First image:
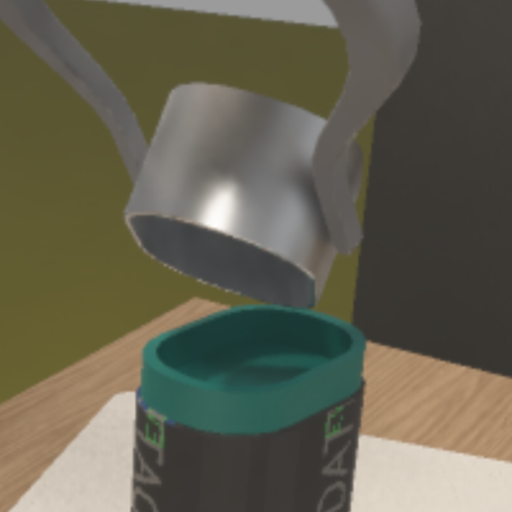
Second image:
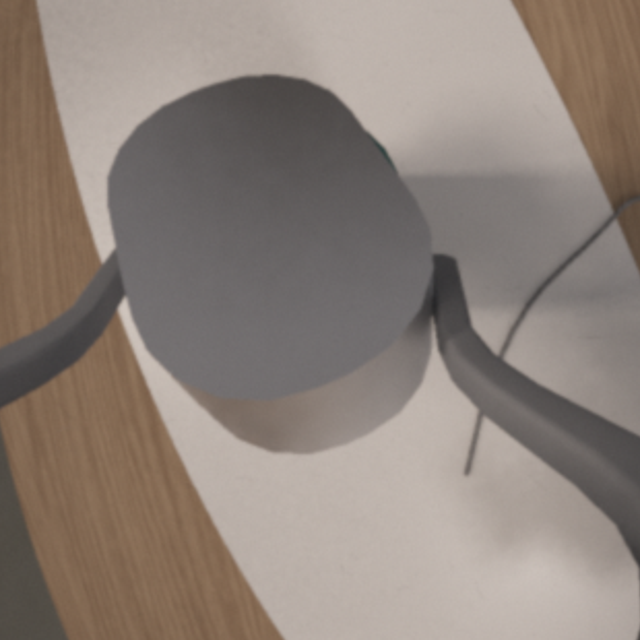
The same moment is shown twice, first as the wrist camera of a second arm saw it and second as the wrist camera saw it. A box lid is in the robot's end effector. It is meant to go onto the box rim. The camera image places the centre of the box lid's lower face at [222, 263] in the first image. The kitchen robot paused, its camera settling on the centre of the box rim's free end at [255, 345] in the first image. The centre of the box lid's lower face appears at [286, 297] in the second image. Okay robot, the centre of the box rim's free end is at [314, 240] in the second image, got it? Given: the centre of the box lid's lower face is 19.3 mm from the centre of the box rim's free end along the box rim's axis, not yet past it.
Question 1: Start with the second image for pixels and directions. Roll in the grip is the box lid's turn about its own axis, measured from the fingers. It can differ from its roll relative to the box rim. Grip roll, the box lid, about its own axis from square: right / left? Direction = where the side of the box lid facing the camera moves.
Right
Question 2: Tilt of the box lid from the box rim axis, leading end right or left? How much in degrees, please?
4° right
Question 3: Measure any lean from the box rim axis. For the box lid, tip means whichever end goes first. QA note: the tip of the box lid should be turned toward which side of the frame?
Left
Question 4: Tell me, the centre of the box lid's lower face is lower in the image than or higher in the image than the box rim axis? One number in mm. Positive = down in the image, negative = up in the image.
9.5
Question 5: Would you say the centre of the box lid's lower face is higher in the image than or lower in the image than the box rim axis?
Lower
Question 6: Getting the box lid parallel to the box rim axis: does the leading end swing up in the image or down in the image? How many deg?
34° up
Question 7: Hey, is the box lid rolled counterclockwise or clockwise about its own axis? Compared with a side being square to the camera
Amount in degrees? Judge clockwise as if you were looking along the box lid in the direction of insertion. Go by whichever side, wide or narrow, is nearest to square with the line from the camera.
3° counterclockwise
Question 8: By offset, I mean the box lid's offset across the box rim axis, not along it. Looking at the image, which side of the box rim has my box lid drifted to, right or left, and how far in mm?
Left, 2.6 mm
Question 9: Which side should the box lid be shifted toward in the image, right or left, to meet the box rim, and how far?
Right, 2.6 mm
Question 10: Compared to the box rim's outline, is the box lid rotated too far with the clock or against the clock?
against
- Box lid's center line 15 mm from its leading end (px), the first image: [248, 192]
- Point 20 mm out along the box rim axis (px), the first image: [263, 252]
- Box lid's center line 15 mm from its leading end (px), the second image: [266, 247]
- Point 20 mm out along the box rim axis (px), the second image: [302, 240]
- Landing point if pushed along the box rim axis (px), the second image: [300, 287]
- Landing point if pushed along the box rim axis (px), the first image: [215, 353]
